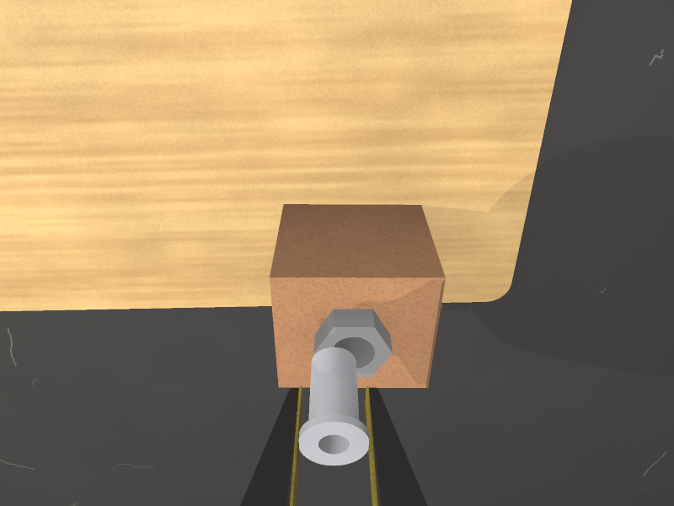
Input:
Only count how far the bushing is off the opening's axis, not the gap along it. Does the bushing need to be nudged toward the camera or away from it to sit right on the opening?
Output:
Away from it
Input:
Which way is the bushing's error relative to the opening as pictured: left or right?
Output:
Left
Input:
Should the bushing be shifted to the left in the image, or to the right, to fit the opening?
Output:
It should be shifted to the right.
